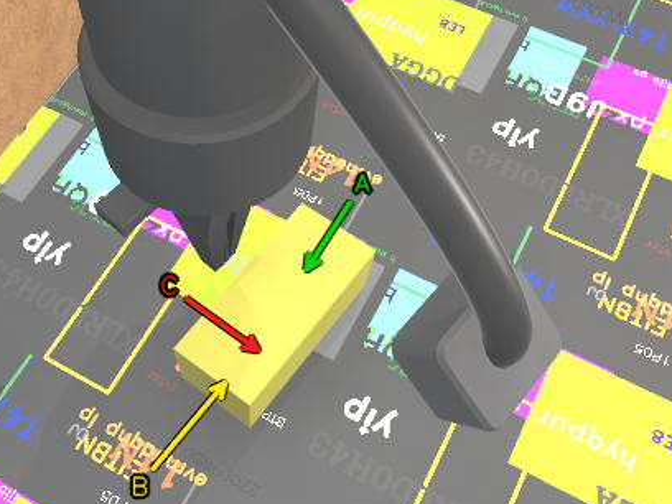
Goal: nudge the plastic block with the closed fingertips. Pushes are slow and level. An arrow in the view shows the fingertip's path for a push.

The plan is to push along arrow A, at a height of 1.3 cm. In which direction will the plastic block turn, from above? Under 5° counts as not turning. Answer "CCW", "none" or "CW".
none
